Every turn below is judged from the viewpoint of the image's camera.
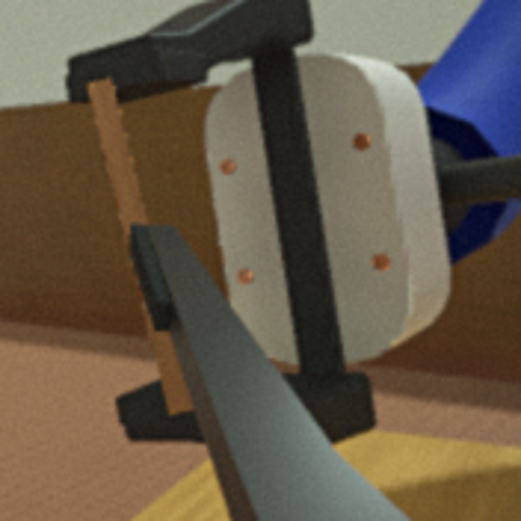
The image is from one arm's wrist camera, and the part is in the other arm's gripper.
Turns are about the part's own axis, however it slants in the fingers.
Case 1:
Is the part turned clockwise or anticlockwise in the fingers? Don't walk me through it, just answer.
Anticlockwise
